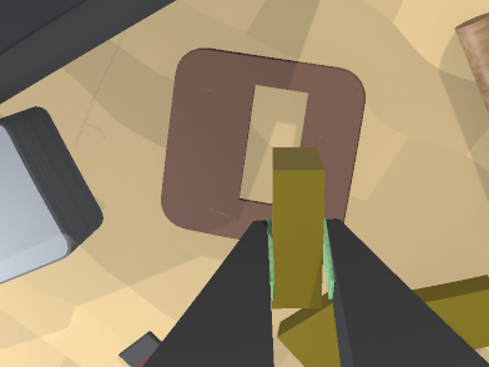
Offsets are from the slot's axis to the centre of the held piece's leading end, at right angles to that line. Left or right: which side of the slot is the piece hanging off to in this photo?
right
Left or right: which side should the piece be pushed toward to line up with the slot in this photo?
left
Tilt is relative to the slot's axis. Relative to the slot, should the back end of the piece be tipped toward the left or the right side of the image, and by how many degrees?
Toward the left side, 6 degrees
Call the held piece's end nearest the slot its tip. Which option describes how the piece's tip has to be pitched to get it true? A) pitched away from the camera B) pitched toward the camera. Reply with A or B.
B
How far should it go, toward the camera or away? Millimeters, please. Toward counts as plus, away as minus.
+2.5 mm
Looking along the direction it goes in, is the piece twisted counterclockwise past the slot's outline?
Yes.
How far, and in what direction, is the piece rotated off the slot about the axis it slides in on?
8 degrees counterclockwise
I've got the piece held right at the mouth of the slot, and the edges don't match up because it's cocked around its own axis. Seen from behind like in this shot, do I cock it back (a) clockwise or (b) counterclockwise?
a
